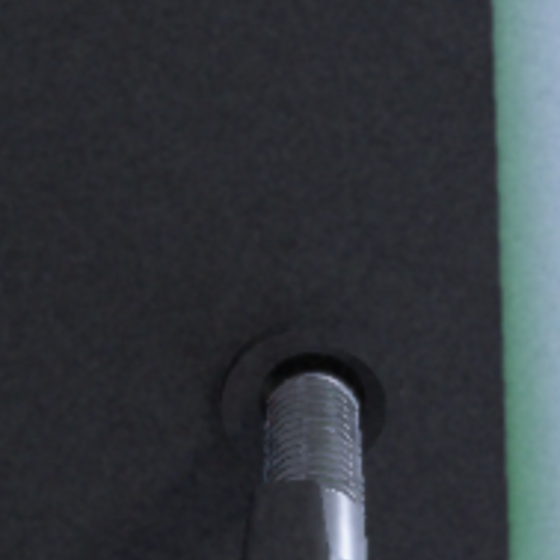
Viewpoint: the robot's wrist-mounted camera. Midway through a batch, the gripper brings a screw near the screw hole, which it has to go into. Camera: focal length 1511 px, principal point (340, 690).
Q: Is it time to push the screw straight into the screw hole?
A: Yes. It's lined up and straight, so slide it straight in.

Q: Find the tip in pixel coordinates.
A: (312, 412)

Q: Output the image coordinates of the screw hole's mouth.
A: (312, 410)

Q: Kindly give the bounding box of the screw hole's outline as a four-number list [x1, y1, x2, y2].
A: [258, 363, 366, 456]

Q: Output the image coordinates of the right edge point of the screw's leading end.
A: (357, 411)

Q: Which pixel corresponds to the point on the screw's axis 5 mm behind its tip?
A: (312, 445)

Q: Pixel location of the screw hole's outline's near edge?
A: (311, 363)

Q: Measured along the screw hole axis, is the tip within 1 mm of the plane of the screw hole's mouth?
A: Yes

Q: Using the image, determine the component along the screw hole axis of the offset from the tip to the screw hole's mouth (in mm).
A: 0.2 mm

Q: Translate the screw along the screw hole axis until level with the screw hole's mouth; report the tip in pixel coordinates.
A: (312, 411)

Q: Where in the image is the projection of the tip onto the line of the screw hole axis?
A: (312, 411)
